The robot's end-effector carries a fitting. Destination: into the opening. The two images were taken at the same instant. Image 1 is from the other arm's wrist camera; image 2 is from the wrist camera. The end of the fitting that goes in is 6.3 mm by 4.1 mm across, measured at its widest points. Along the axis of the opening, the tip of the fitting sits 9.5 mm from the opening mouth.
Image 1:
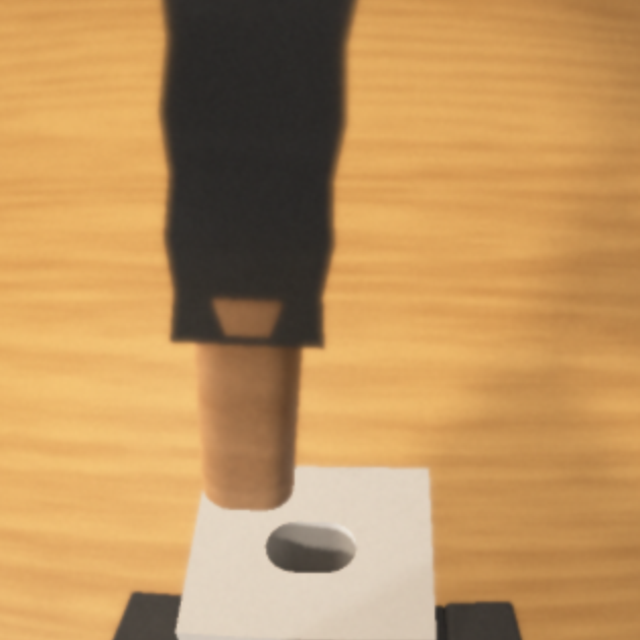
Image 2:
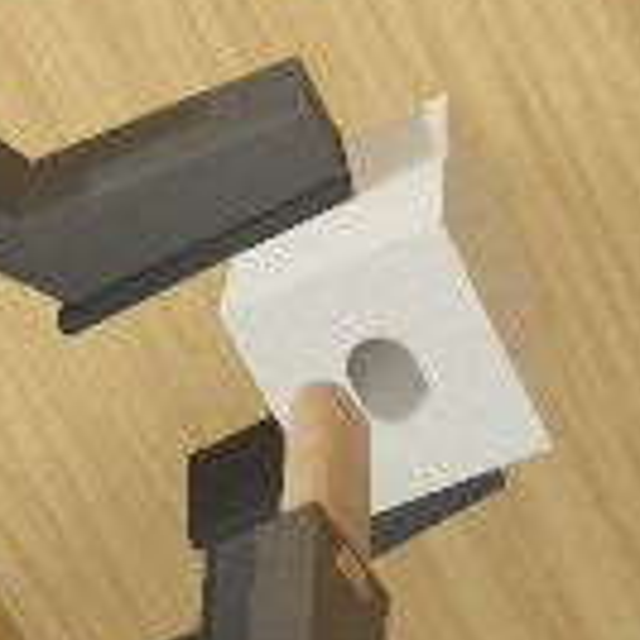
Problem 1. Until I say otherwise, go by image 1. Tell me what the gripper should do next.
Swing the fitting's rear end 6° left, pivoting on its tip. Twist it 5° clockwise, as seen from its rear end. Move the fitting 4.0 mm right and 1.2 mm away from the camera. Then guide it straight in.
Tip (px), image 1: (248, 487)
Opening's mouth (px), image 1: (310, 546)
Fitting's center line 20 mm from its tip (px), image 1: (250, 246)
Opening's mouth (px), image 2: (387, 381)
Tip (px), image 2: (330, 415)
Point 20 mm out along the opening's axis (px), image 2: (374, 537)
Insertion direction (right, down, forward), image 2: [-0.01, -0.52, 0.85]
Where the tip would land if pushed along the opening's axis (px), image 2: (339, 348)
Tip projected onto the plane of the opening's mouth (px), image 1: (261, 565)
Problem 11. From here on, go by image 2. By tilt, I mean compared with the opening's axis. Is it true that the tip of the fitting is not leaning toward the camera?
No
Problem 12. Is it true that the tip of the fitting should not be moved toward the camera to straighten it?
Yes
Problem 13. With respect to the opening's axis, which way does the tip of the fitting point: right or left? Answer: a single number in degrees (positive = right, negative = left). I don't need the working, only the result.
-3
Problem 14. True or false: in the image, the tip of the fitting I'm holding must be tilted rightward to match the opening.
True
